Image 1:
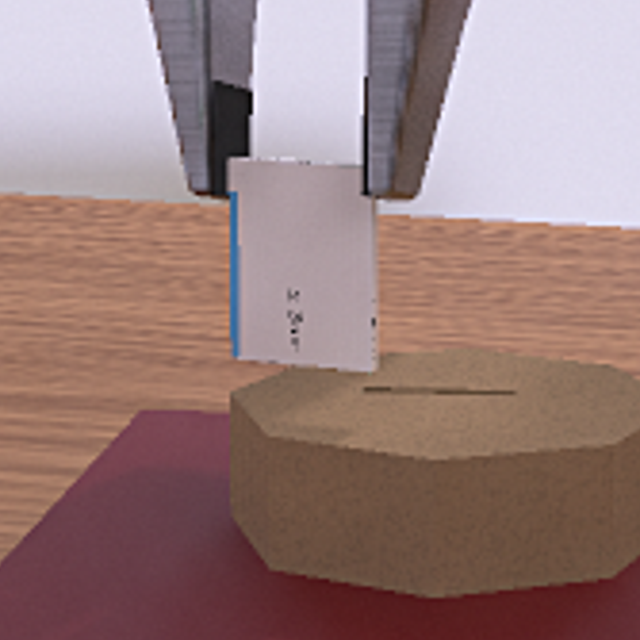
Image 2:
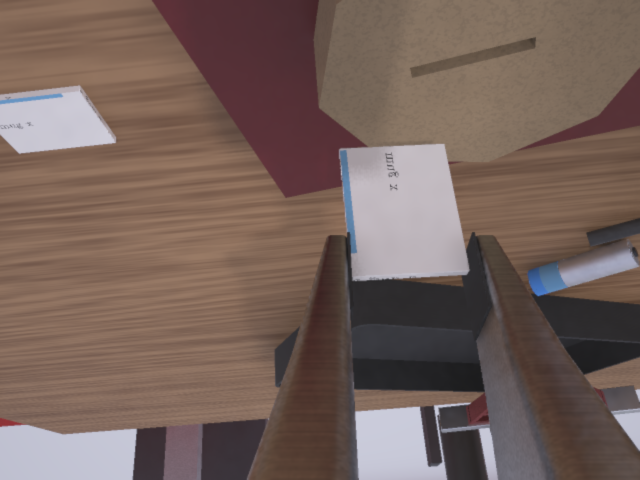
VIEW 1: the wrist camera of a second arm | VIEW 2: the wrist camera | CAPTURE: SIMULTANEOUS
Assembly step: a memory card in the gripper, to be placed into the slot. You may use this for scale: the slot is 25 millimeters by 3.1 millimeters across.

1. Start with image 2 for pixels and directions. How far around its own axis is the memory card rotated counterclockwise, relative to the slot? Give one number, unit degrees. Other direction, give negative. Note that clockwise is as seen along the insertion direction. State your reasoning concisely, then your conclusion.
Across its leading end, its midline runs from (339, 150) to (443, 145)
Matched to the slot, that would run from (340, 159) to (444, 136)
So it's rolled about 16° clockwise
So: -16
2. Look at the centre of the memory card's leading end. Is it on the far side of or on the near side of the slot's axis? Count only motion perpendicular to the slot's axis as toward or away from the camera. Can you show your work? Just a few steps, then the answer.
Image 2: leading end at (391, 148), slot at (471, 58)
Image 1: leading end at (303, 365), slot at (438, 391)
Let g be the gap along the axis, d the offset away from image 2's camera, and s the offset to the right in image 2
s ≈ -20.2 mm
In image 2 it looks 13.5 mm out along the axis: 0.75 g + 0.66 d + 0.07 s = 13.5
In image 1 it looks 4.0 mm out along the axis: 0.97 g - 0.24 d - 0.02 s = 4.0
Solving: g = 7.3 mm, d = 14.3 mm
So: far side
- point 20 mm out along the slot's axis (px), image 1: (439, 271)
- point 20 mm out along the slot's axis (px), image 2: (491, 137)
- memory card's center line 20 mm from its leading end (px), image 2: (402, 224)
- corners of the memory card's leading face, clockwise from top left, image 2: (339, 148), (444, 143), (442, 148), (339, 153)
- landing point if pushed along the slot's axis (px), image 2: (387, 122)
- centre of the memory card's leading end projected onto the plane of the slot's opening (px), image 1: (304, 410)
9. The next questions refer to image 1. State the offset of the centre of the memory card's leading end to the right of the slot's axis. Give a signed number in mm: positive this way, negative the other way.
-21.5
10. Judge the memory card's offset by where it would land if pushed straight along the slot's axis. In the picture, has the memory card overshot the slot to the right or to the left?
It has overshot to the left.
